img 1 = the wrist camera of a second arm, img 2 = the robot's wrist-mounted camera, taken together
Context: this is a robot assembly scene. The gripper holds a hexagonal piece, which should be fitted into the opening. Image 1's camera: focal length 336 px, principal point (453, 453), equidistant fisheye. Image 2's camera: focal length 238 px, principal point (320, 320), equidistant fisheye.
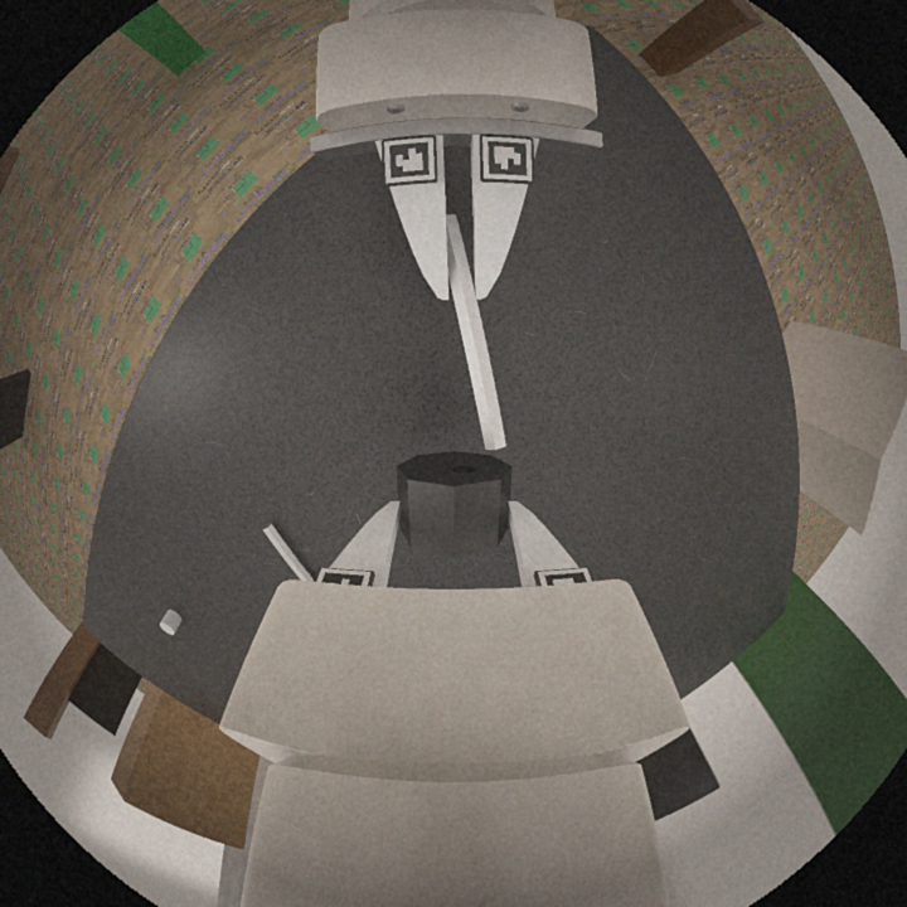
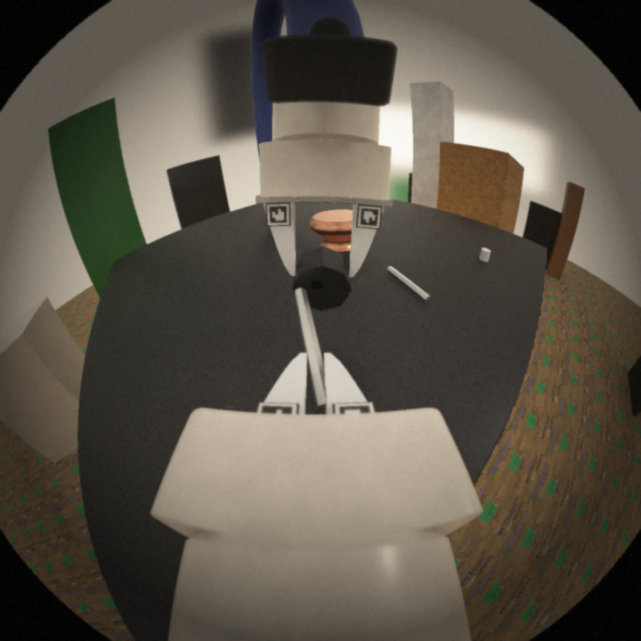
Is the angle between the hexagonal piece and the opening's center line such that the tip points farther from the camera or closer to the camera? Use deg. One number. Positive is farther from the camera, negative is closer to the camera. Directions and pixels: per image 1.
1
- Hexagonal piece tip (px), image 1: (495, 446)
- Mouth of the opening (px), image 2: (316, 284)
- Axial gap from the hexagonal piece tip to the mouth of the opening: 8.8 mm
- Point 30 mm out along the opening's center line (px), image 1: (464, 386)
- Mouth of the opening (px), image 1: (464, 469)
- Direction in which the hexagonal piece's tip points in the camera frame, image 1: [0.21, 0.94, 0.26]
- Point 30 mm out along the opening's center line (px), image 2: (315, 314)
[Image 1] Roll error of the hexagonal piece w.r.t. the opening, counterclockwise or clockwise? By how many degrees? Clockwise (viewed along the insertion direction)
Counterclockwise, 22°
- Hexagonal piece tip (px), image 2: (300, 292)
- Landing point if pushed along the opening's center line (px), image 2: (301, 284)
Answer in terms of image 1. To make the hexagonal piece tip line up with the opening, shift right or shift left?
Left
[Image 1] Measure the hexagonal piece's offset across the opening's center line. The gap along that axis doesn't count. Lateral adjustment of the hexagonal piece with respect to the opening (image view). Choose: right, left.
Left
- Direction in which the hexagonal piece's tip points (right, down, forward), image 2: [-0.19, -0.72, 0.67]
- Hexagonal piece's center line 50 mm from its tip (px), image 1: (467, 307)
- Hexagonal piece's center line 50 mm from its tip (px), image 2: (312, 349)
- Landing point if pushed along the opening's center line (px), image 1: (495, 469)
